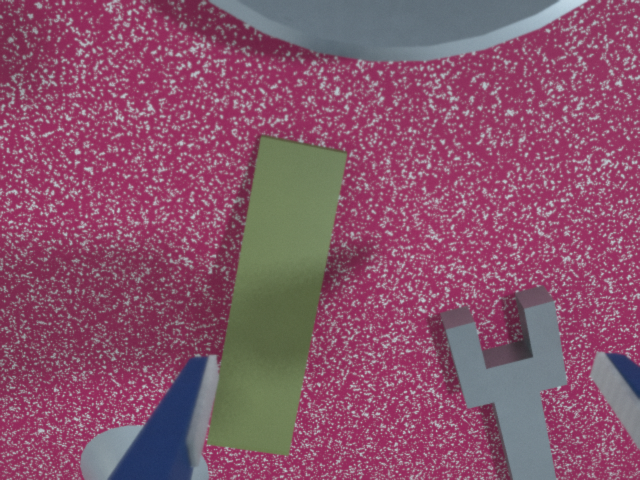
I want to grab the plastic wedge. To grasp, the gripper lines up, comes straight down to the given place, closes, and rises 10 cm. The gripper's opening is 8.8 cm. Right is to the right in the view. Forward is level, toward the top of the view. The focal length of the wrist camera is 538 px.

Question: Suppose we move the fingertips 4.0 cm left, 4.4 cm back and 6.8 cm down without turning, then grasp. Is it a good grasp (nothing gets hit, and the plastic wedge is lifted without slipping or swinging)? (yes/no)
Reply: yes

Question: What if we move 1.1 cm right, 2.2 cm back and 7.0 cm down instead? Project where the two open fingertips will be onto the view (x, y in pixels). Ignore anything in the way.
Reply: [282, 285] and [521, 284]

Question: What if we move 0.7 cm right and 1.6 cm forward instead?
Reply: [241, 308] and [639, 305]
